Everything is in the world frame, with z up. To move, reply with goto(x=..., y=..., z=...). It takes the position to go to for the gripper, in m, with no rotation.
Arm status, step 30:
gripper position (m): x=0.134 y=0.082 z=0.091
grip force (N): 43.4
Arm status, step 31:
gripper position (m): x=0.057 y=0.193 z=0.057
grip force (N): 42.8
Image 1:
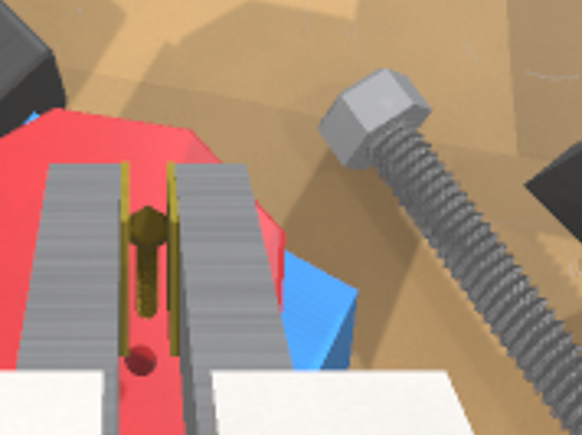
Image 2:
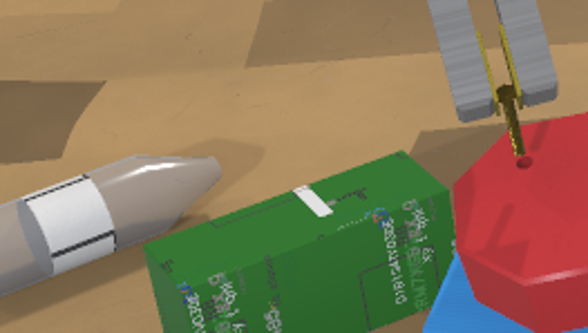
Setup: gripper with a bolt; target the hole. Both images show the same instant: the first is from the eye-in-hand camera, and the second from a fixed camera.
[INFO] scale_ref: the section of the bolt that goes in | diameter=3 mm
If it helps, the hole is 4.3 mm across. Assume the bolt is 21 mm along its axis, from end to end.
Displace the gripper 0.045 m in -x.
goto(x=0.012, y=0.193, z=0.057)
